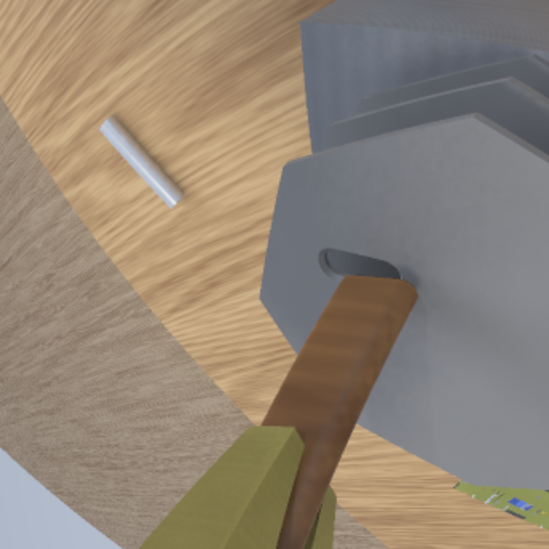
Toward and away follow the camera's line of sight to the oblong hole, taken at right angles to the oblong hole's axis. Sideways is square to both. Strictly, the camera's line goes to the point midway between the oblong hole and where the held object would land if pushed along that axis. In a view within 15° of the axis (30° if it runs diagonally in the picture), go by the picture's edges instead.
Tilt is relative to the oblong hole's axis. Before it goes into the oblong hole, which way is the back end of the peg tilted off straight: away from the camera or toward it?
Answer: The back end is tilted 7° away from the camera.

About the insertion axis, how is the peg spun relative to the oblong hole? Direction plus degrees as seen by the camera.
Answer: CCW 12°

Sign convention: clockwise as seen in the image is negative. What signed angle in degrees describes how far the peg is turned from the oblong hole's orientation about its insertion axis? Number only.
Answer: 12

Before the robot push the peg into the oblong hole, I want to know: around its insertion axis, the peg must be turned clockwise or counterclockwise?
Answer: Clockwise

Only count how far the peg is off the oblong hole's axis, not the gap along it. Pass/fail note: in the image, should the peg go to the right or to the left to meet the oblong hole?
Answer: To the left

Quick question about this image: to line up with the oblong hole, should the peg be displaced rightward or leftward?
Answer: It should be displaced leftward.

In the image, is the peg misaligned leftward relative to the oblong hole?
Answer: No

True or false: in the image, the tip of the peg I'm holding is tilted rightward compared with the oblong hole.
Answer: False

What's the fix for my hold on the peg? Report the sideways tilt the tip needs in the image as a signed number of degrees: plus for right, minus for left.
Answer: 4°
